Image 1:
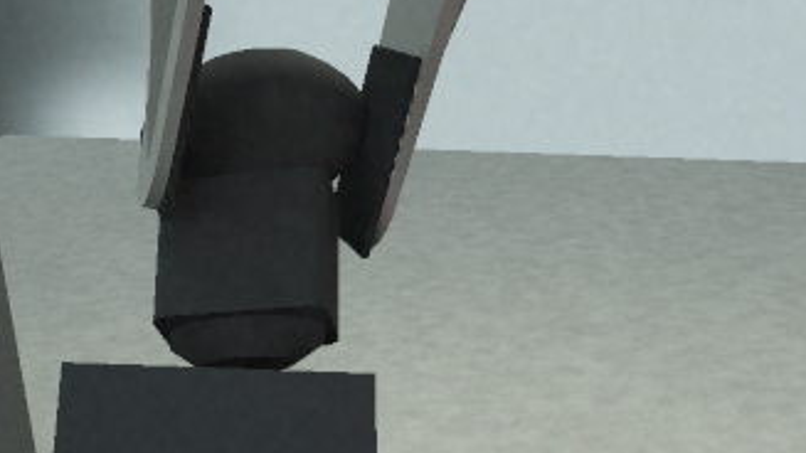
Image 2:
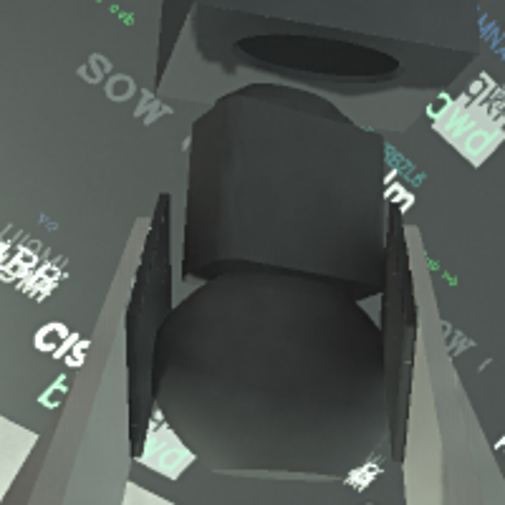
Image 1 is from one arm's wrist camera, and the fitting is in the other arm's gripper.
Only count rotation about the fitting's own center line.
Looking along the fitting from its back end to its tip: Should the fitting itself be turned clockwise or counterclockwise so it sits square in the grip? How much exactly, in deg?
30 degrees counterclockwise

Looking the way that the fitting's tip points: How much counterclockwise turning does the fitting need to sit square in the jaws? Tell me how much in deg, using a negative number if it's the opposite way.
30

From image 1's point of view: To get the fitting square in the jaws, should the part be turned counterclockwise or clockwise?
Clockwise
